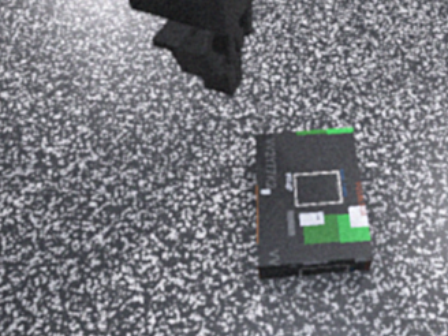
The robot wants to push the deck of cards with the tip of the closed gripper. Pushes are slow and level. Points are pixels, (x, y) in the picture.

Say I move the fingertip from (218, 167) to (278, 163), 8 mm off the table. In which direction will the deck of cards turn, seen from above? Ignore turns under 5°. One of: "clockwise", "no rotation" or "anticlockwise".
clockwise
